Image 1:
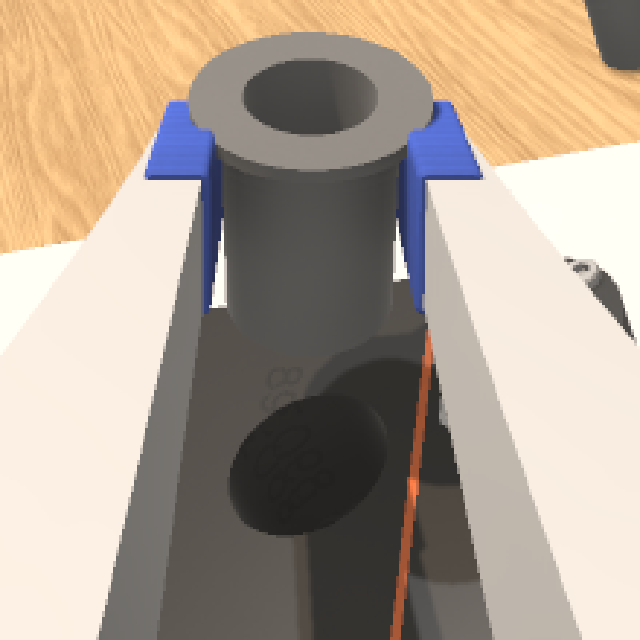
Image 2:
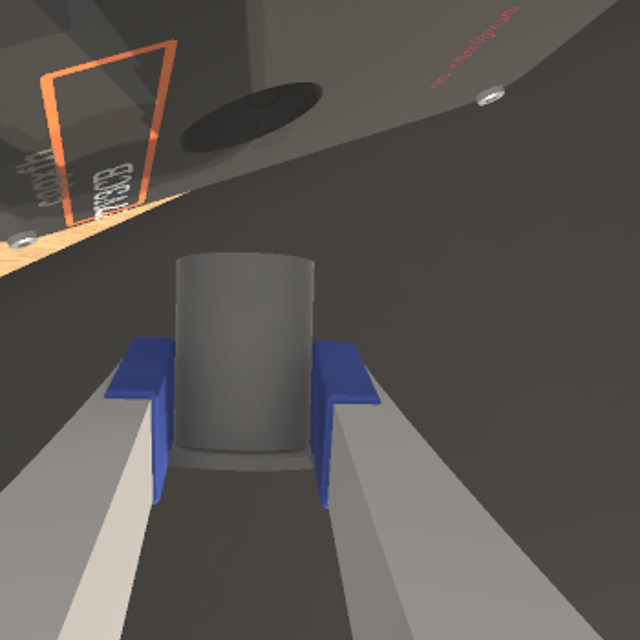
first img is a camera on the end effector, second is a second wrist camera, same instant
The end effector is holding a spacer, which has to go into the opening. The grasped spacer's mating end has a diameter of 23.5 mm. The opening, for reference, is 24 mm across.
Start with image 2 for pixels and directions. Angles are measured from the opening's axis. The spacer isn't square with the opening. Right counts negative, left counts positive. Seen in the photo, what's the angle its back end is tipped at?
20°
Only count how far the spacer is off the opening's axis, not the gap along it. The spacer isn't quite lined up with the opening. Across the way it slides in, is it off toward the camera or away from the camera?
away
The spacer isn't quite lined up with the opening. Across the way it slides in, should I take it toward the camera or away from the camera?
toward
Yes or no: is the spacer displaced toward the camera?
No
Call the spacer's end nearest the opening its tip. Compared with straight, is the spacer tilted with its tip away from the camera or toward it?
It's tilted with its tip away from the camera.
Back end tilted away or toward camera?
toward
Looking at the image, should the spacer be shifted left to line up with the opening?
No
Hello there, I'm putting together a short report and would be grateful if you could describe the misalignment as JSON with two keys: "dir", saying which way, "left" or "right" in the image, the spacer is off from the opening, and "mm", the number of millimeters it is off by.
{"dir": "left", "mm": 8.3}
